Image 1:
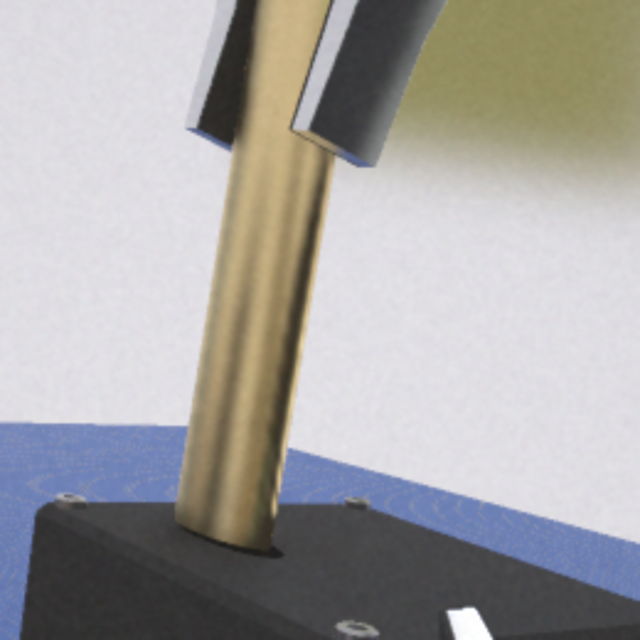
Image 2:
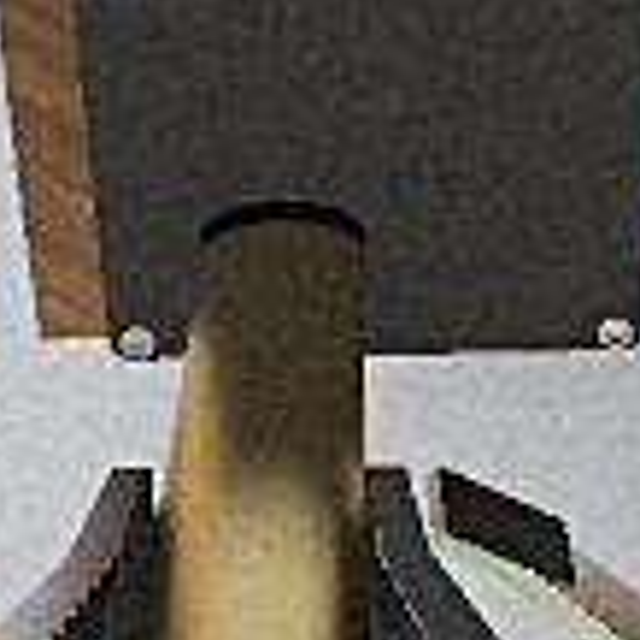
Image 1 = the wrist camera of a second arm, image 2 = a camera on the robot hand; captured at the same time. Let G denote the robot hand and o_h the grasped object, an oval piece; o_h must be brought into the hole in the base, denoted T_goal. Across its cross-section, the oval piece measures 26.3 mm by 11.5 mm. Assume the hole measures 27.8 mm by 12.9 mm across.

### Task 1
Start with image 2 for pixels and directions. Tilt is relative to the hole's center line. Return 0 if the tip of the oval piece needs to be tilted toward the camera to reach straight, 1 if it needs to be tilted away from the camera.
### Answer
0
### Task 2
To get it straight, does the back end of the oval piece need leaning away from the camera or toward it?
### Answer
Away from the camera
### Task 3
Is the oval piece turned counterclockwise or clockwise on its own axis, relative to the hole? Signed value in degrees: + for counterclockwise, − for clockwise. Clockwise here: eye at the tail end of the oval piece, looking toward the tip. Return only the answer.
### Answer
0
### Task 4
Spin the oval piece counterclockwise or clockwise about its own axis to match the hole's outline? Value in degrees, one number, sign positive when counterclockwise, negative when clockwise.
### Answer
0
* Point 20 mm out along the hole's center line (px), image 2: [279, 299]
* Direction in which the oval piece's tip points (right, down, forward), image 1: [-0.16, 0.98, 0.10]
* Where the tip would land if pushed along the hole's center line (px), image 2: [284, 249]
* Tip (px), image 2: [283, 253]
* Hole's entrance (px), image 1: [230, 538]
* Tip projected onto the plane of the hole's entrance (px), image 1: [219, 539]
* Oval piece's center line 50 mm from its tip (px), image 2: [269, 425]
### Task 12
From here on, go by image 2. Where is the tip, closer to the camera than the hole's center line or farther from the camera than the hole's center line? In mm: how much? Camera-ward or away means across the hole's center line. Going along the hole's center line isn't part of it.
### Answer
Farther, 2.4 mm
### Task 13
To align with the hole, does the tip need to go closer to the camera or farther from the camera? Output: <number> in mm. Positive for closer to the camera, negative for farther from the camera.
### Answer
2.4
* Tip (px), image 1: [220, 532]
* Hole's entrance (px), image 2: [283, 236]
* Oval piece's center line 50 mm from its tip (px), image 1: [264, 262]
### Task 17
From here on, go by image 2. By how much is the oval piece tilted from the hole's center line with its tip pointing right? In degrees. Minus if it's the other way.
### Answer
1
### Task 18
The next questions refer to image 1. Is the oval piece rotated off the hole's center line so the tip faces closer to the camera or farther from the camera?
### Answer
Closer
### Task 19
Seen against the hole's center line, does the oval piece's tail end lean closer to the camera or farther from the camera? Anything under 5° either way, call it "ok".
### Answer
ok
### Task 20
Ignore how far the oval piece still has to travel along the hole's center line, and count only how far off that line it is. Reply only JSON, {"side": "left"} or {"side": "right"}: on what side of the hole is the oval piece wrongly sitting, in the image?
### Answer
{"side": "left"}
